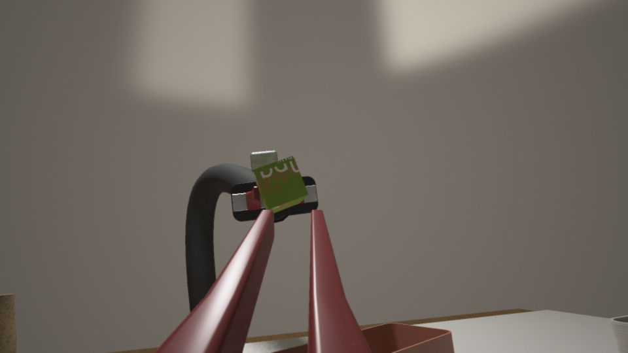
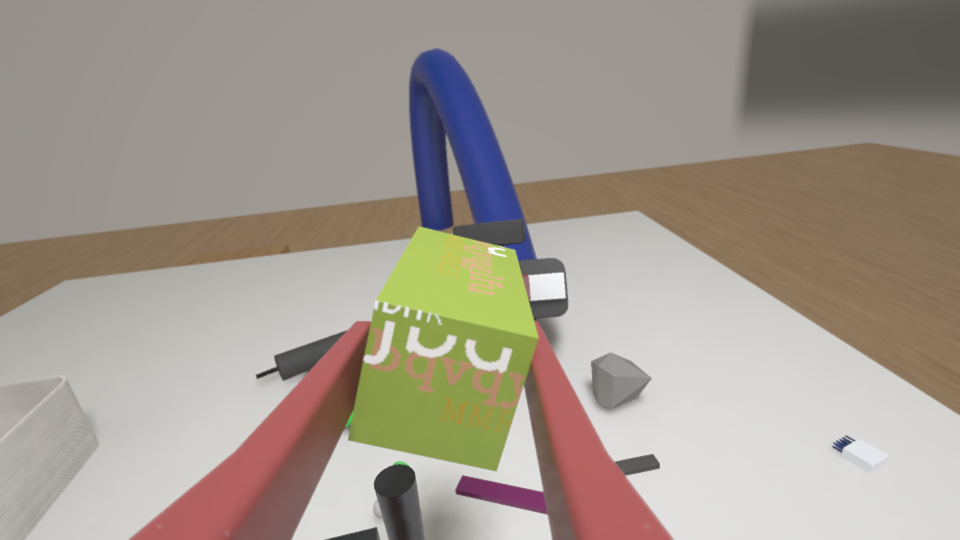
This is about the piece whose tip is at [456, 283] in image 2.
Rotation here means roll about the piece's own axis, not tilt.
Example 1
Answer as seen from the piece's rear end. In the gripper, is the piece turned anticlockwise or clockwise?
clockwise
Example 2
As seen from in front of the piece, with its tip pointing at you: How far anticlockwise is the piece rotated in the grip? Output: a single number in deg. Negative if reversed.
14
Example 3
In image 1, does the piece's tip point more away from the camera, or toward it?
toward
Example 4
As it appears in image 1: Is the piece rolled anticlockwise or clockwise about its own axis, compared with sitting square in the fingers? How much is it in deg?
14 deg anticlockwise
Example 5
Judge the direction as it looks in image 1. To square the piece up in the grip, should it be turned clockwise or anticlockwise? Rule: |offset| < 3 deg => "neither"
clockwise
